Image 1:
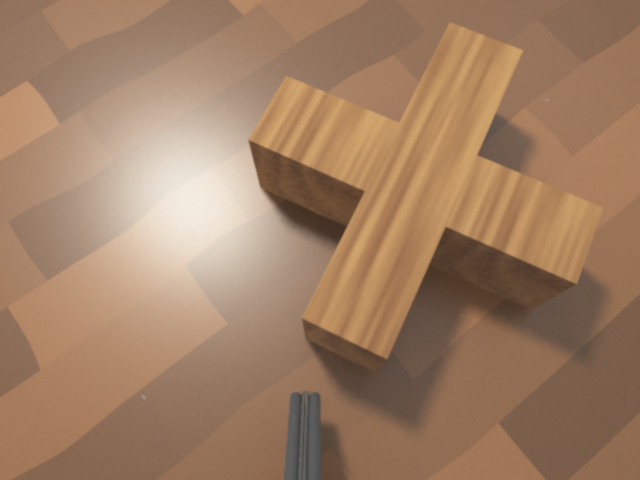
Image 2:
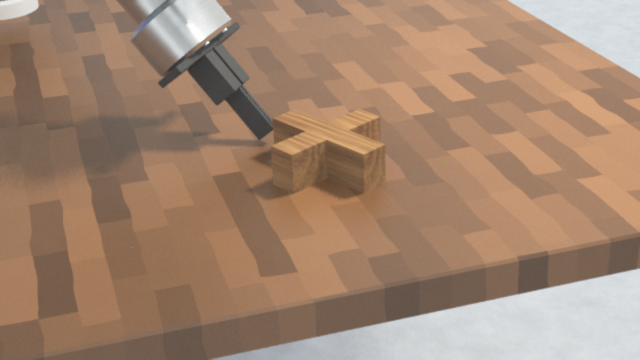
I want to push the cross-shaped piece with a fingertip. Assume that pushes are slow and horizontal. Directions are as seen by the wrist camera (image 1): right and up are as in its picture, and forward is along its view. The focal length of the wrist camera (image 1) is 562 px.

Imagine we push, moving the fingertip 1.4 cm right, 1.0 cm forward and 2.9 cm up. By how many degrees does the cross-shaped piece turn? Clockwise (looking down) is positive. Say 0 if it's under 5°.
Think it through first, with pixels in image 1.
The push goes from (305, 419) to (355, 310).
In image 1, it goes mostly up.
The center of mass is at (412, 196). Projected to the push's height, it's at (408, 206).
The push's line passes through the center of mass.
Pushing up, through the center of mass, slides it with almost no turn.
Answer: 0

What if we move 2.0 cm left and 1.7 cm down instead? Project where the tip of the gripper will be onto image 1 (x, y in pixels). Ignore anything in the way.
(232, 479)
